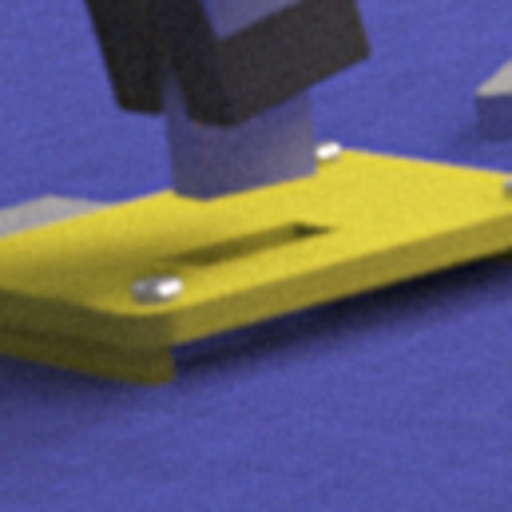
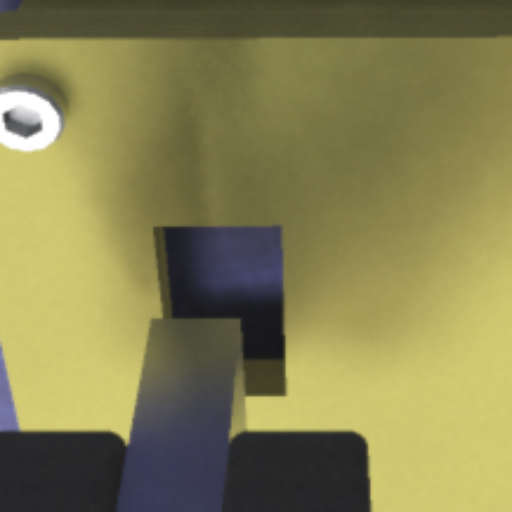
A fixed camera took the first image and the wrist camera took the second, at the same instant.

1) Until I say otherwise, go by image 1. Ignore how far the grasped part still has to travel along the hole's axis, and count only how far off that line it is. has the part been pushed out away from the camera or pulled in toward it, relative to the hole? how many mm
pulled in toward the camera, 0.8 mm
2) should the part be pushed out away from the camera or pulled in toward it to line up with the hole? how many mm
pushed out away from the camera, 0.8 mm
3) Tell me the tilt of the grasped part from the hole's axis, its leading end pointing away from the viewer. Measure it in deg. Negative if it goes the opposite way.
-0.4
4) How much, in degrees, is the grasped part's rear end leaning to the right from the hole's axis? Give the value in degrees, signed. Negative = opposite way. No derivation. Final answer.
1.6
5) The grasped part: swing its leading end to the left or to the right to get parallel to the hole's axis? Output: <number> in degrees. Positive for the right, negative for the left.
1.6
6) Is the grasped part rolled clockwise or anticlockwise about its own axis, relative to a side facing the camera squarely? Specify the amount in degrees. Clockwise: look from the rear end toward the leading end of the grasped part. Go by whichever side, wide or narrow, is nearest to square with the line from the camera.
Anticlockwise, 33.0°
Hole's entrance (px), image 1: x=248, y=244
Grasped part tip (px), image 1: x=246, y=186
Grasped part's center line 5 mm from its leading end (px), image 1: x=241, y=142
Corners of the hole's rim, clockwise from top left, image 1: x=155, y=259, x=293, y=221, x=341, y=229, x=203, y=268
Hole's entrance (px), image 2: x=223, y=316
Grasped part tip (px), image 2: x=202, y=389
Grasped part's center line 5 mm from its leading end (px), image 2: x=195, y=453
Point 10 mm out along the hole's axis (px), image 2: x=212, y=429
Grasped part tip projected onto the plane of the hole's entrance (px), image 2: x=210, y=317
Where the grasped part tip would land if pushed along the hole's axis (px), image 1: x=254, y=245
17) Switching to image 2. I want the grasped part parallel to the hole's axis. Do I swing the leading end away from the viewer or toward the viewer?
Away
